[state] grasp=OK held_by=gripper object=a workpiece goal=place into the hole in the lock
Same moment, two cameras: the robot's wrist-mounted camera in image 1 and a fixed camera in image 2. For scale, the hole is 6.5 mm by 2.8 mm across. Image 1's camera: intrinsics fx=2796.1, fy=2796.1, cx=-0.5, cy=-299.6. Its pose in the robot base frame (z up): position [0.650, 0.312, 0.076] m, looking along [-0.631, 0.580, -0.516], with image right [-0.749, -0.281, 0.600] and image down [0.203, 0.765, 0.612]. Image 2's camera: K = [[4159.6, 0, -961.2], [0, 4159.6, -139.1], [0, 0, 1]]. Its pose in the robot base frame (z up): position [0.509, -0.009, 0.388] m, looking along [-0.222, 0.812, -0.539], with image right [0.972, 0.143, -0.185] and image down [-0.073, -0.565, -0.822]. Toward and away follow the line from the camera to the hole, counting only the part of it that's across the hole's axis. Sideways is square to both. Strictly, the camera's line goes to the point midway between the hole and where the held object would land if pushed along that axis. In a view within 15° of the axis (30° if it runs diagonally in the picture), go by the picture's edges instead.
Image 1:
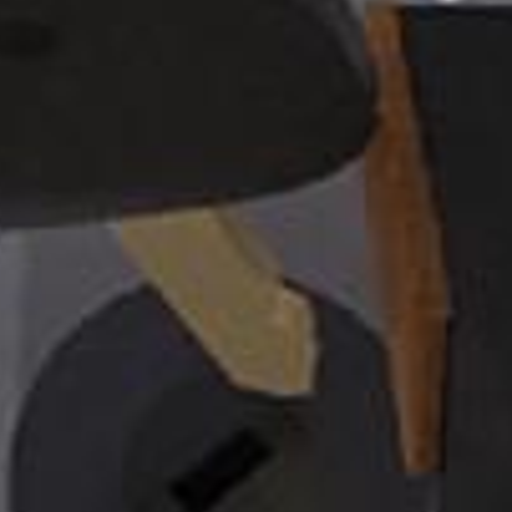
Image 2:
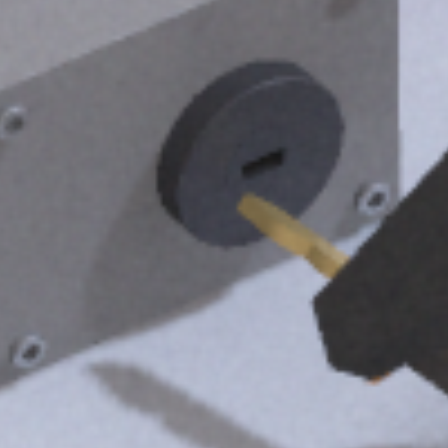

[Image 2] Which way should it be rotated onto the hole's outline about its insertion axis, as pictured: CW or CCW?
CCW

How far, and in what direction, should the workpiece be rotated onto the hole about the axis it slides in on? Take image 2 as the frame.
37 degrees counterclockwise

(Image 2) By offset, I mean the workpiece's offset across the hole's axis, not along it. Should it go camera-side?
No.

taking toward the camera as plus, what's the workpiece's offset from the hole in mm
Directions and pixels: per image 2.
+3.8 mm

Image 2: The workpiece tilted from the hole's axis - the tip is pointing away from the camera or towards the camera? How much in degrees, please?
10 deg towards

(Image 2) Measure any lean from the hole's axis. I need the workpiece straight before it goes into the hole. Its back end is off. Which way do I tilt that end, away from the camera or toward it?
Toward the camera.

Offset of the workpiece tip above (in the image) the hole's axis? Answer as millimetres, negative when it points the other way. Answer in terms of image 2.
-5.4

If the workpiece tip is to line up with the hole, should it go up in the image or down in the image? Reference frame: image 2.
Up
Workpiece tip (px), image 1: (296, 374)
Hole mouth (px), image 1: (219, 471)
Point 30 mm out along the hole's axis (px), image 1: (175, 284)
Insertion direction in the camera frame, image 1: [0.14, 0.55, 0.82]
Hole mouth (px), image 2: (263, 164)
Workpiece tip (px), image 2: (244, 202)
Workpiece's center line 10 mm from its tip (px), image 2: (301, 241)
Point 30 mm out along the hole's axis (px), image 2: (406, 283)
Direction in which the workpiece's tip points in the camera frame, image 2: [-0.53, -0.46, 0.71]
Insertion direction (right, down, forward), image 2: [-0.38, -0.45, 0.81]
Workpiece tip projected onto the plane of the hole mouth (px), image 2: (221, 182)
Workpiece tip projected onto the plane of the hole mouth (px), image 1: (301, 403)
